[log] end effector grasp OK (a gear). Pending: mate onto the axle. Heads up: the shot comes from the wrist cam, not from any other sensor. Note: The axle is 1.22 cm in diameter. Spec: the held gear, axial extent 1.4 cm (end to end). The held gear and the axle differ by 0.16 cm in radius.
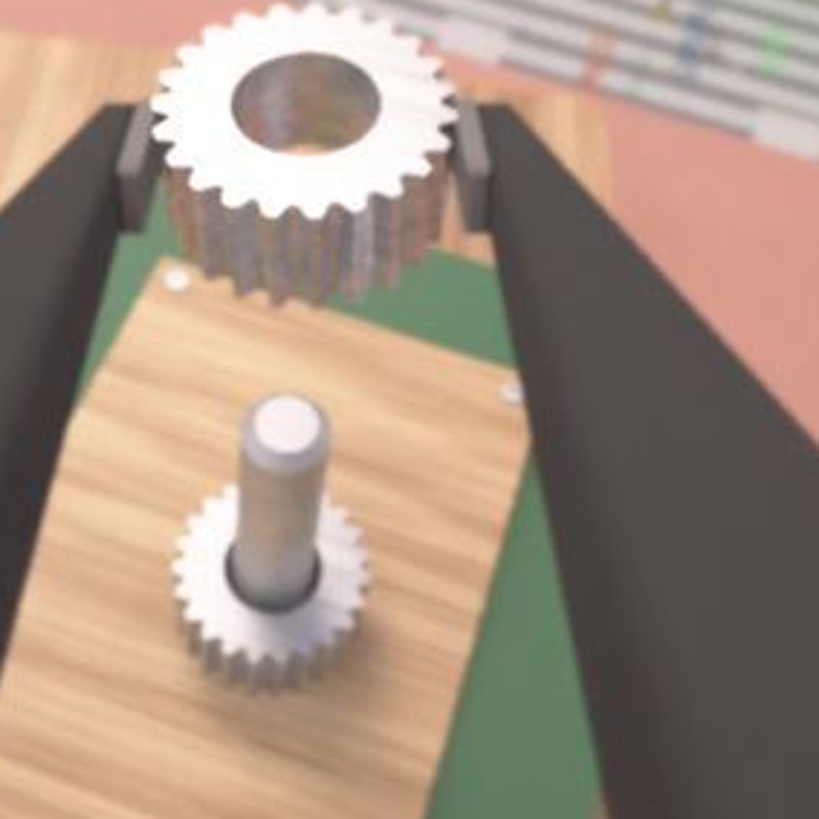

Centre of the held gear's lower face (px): [308, 197]
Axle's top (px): [287, 423]
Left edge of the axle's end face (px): [256, 420]
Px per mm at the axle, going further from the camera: 6.7
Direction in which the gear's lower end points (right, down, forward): [0.01, 0.68, 0.73]
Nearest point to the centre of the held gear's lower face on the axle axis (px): [308, 209]
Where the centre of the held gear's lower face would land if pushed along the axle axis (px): [286, 413]
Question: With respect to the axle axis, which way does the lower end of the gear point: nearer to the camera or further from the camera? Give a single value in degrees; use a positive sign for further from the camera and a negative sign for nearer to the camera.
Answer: -1.4
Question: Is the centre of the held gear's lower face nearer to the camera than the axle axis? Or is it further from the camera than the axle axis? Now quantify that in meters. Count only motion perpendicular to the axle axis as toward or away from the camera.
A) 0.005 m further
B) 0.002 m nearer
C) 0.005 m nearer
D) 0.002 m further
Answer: D
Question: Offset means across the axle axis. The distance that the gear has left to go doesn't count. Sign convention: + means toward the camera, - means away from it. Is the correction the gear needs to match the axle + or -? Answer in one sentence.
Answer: The correction is +.
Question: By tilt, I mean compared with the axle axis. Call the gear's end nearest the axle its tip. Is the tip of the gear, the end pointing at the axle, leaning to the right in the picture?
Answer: Yes
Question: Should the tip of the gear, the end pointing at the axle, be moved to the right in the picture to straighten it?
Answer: No
